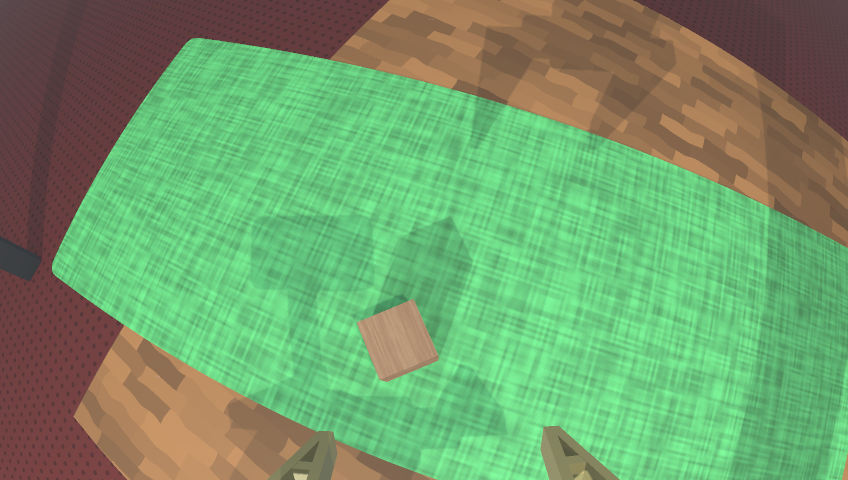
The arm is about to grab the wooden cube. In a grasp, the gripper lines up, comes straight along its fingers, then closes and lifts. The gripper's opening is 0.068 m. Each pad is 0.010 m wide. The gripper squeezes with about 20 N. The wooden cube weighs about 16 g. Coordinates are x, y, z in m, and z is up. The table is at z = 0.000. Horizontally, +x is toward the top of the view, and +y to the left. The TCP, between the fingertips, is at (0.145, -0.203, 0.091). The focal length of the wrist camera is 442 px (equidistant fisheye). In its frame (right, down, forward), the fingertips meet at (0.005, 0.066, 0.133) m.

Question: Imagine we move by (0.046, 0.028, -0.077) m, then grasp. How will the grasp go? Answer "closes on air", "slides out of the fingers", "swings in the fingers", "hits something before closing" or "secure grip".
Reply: secure grip

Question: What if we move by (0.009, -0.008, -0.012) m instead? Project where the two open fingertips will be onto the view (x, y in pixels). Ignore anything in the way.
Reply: (365, 415) and (555, 408)

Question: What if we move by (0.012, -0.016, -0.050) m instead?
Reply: (397, 407) and (551, 400)

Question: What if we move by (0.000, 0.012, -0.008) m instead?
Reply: (306, 438) and (501, 438)

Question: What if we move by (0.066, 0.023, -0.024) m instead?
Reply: (299, 272) and (463, 269)
